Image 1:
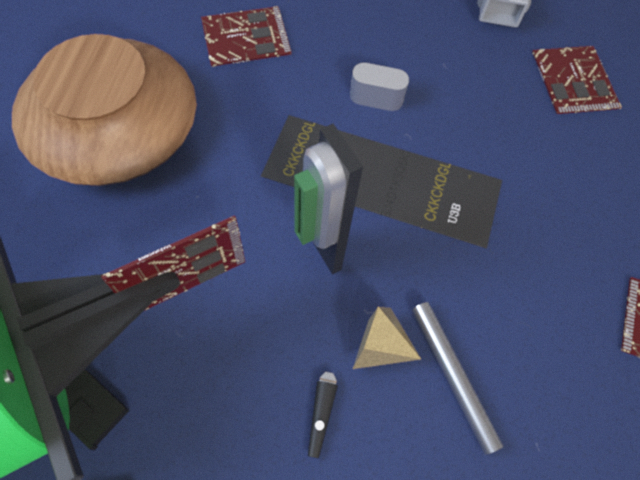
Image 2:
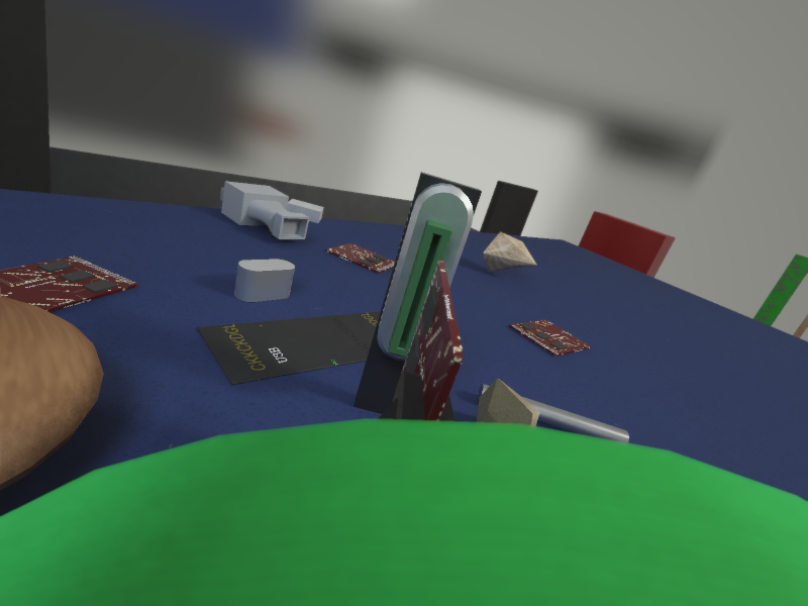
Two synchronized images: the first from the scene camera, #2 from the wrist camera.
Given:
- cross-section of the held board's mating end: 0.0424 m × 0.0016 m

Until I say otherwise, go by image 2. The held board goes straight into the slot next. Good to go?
Yes. It's lined up and straight, so push it straight in.
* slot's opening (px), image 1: (298, 213)
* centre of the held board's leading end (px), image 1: (240, 240)
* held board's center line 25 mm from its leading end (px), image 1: (184, 267)
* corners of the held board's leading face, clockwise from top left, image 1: (234, 215), (236, 218), (245, 262), (244, 259)
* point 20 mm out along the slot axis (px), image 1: (256, 233)
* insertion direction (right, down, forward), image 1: [0.87, -0.42, 0.24]
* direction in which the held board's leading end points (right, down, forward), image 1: [0.87, -0.42, 0.24]
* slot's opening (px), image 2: (418, 295)
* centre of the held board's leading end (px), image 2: (418, 329)
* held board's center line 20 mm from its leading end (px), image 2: (418, 365)
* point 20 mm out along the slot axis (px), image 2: (418, 319)
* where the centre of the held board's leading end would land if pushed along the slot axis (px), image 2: (418, 295)
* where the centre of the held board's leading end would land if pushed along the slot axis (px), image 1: (298, 213)
